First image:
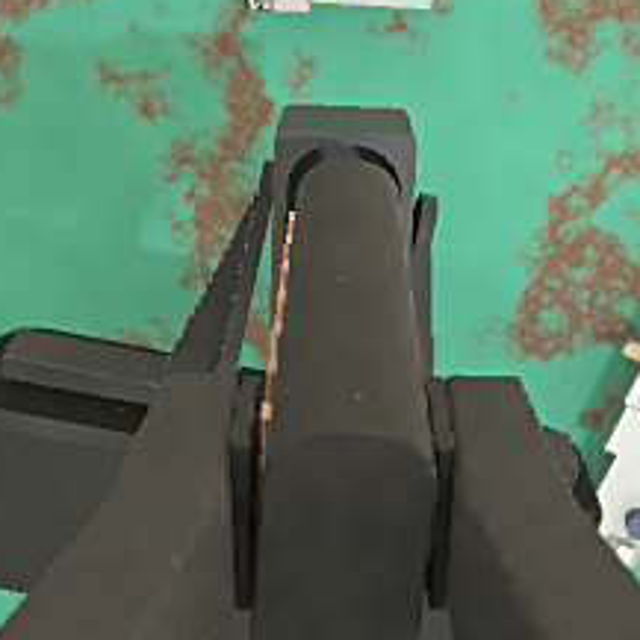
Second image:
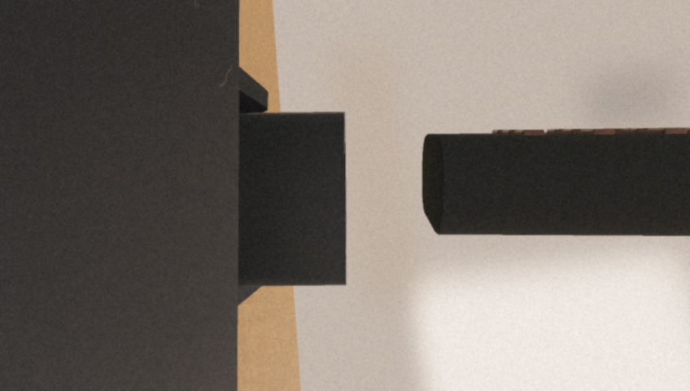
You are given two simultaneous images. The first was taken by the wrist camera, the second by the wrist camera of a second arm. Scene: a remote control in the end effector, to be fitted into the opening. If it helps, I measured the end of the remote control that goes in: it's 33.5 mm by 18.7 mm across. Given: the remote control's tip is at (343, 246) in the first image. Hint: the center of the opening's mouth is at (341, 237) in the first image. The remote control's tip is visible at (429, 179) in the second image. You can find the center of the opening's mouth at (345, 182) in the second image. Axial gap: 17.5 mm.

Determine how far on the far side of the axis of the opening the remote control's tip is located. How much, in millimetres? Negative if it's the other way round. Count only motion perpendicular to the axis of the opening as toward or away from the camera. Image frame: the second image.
3.1
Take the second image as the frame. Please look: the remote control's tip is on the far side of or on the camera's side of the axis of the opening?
Far side
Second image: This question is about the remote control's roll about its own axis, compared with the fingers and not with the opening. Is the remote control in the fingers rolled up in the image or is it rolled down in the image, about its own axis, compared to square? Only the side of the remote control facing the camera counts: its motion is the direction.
Up
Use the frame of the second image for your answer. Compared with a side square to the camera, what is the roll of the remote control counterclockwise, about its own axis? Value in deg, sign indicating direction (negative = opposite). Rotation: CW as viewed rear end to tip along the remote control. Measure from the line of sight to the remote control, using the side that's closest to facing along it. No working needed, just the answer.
6
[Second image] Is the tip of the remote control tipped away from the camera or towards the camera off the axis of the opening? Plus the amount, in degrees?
Away, 4 deg
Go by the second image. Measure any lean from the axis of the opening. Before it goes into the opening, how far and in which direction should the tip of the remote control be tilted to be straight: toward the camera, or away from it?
4° toward the camera
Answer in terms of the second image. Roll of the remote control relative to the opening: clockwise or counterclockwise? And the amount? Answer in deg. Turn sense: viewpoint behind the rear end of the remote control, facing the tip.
Clockwise, 3 deg
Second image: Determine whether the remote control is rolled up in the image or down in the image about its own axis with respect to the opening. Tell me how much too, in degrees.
Up, 3 deg
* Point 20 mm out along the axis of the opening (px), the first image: (342, 266)
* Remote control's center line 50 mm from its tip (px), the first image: (342, 359)
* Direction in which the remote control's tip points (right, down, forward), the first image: [-0.01, -0.38, 0.93]
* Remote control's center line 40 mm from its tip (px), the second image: (629, 178)
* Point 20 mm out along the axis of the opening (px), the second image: (444, 181)
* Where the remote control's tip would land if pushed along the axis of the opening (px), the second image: (345, 180)
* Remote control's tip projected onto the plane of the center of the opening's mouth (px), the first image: (343, 222)
